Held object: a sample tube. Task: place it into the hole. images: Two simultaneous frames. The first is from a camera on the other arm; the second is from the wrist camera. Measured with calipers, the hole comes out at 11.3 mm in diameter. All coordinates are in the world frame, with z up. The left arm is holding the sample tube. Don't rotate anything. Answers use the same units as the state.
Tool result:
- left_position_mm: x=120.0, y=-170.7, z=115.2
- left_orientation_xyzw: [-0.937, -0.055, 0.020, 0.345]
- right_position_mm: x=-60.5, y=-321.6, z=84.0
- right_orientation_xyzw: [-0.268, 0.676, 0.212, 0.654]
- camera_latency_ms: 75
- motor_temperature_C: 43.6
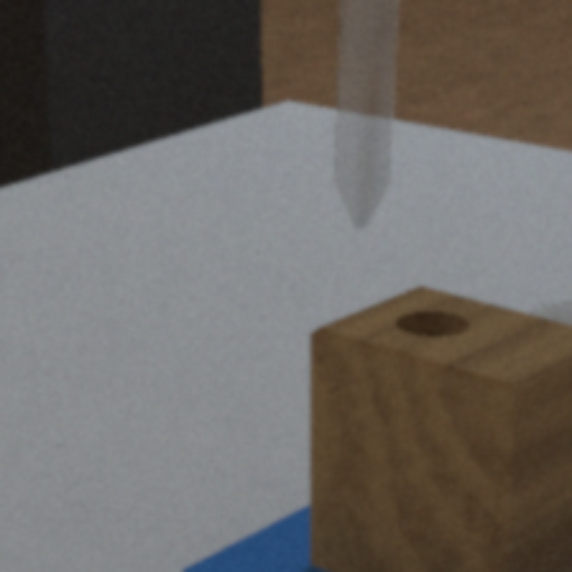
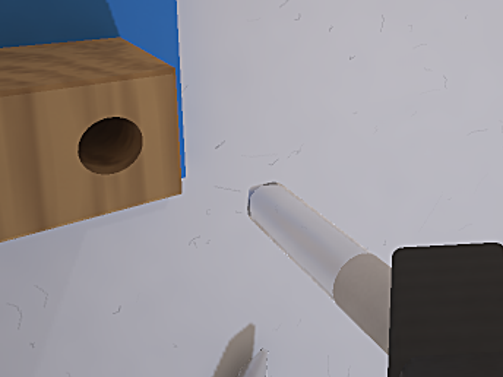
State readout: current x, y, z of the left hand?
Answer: x=120.0, y=-170.7, z=115.2
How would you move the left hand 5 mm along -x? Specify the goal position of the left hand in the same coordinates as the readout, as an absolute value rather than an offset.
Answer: x=115.0, y=-170.7, z=115.2
